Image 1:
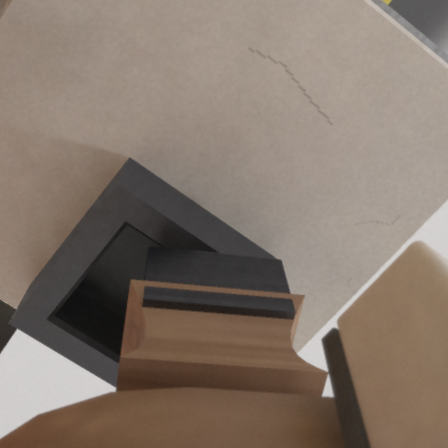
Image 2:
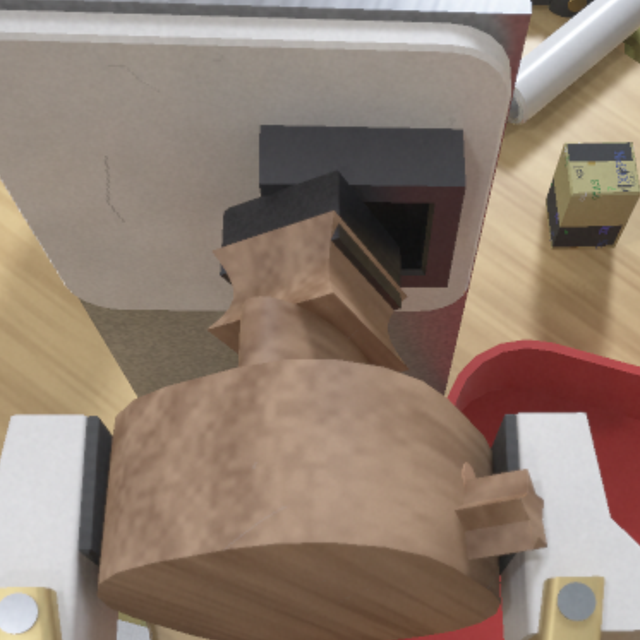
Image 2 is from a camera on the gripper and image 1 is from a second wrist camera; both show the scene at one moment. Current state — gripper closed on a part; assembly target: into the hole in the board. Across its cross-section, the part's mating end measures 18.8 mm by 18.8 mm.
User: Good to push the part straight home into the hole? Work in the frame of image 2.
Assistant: No. Tilt the part's back end 5.0 deg to the far side, pivoting on its tip. Roll it 28.3 deg clockwise, as seen from its back end. Shift the part 7 mm right and 6 mm to the far side. Then slide it straight in.
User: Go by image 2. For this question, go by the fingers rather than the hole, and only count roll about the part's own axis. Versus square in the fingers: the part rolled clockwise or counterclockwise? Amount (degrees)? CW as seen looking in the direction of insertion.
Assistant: Counterclockwise, 28.2 deg
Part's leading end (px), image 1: x=205, y=304
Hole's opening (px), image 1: x=143, y=308
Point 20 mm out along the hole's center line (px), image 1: x=118, y=421
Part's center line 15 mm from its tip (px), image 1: x=210, y=388
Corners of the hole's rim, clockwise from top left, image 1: x=126, y=227, x=234, y=298, x=158, y=383, x=52, y=318
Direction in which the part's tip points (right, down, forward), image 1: [-0.08, -0.33, 0.94]
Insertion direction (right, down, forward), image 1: [0.00, -0.29, 0.96]
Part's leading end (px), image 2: x=314, y=225
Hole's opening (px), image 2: x=362, y=241
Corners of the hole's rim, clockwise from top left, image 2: x=295, y=203, x=429, y=205, x=421, y=273, x=303, y=272
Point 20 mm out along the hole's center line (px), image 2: x=364, y=359
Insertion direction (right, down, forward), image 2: [-0.03, -0.96, 0.26]
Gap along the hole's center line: 1 mm
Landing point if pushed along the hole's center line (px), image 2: x=314, y=217
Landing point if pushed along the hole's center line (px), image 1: x=205, y=298
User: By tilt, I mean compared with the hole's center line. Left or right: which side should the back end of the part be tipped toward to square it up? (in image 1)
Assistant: Left
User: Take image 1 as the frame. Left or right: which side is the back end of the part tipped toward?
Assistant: Right
